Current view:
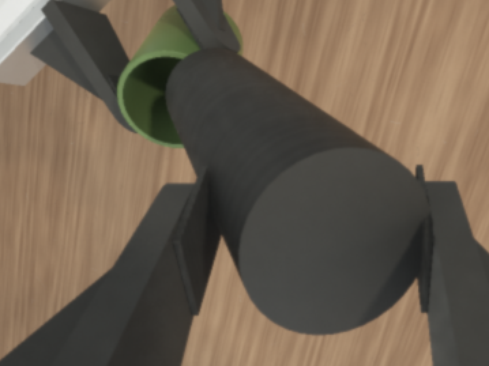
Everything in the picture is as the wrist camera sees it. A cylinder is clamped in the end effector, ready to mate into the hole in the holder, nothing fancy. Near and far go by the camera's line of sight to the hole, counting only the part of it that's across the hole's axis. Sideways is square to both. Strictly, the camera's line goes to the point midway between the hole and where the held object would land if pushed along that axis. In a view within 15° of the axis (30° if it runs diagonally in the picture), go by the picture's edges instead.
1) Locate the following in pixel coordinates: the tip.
(216, 96)
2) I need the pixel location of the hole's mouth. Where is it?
(173, 102)
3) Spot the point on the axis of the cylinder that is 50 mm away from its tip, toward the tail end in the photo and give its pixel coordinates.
(251, 139)
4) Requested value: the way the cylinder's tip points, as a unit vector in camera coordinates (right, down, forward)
[-0.39, -0.32, 0.86]
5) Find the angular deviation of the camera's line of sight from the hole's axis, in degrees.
28.1°
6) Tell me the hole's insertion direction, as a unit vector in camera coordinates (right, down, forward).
[-0.09, -0.55, 0.83]
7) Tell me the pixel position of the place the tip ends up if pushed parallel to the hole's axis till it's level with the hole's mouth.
(218, 89)
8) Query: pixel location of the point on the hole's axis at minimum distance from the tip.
(169, 110)
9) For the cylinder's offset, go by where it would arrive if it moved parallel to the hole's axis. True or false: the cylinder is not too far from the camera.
True
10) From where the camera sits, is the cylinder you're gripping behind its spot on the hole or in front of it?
In front
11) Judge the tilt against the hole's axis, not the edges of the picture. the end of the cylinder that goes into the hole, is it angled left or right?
left
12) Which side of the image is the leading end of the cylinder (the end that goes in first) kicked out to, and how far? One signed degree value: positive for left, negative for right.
10.5°
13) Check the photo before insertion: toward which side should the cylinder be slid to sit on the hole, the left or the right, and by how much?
The left, 11.0 mm
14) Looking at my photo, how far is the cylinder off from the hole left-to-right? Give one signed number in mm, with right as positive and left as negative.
+11.0 mm
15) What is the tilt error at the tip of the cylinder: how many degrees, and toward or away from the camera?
19.2° away from the camera
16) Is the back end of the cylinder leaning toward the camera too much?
Yes
